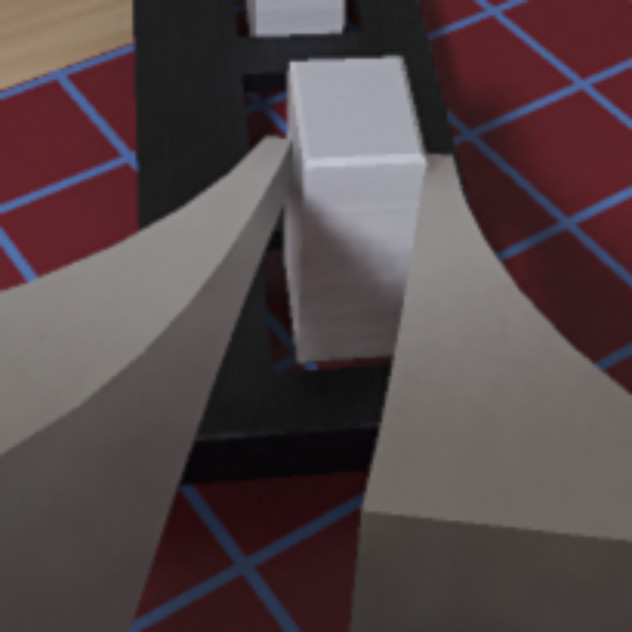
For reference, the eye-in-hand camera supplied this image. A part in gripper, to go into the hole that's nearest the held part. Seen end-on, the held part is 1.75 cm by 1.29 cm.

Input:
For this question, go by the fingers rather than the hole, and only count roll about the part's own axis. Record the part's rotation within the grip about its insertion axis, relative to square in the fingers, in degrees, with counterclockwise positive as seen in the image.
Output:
+13°
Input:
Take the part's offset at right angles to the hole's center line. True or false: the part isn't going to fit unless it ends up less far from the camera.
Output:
False
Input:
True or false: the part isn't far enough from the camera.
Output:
True
